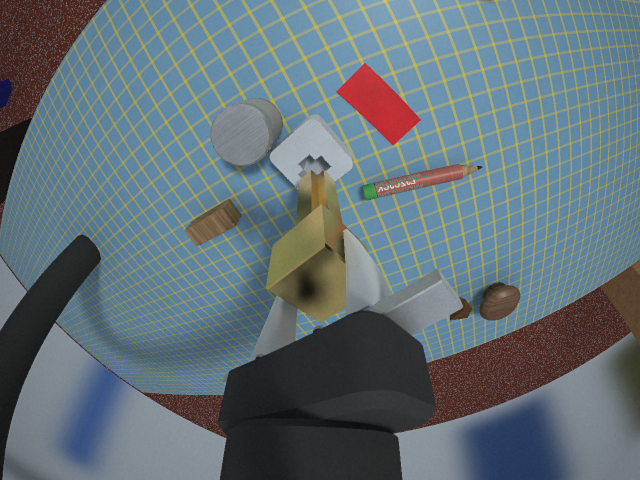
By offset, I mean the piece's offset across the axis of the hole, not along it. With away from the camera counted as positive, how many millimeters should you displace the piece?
-3.7 mm
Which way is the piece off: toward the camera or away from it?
Away from the camera, 3.7 mm.
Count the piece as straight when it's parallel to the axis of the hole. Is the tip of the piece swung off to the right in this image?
No.
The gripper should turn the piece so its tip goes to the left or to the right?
So the tip goes to the right.
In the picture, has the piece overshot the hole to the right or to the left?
It has overshot to the right.
